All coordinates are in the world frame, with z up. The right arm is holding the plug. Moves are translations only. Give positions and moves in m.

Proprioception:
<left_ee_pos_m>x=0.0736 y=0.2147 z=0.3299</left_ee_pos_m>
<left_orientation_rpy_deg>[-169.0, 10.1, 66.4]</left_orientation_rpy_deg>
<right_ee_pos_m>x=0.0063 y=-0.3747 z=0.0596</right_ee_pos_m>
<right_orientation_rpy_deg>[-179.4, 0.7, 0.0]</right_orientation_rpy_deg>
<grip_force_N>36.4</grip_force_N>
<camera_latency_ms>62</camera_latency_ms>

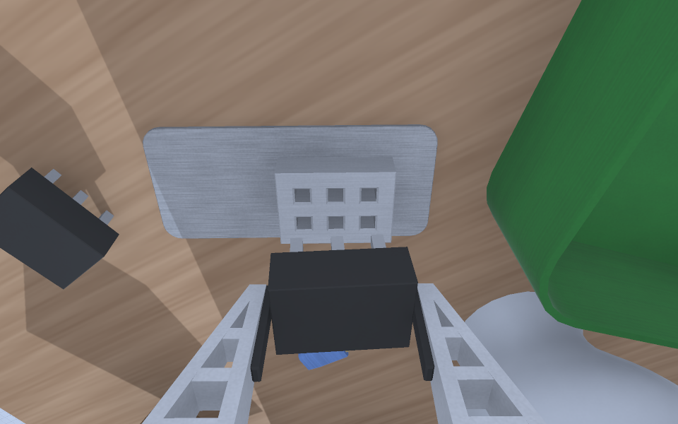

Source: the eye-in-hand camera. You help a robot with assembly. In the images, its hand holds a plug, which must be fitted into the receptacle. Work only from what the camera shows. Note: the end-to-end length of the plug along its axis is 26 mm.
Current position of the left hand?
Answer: x=0.0736 y=0.2147 z=0.3299

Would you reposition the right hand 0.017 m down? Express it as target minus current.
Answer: x=0.0000 y=0.0000 z=-0.0170
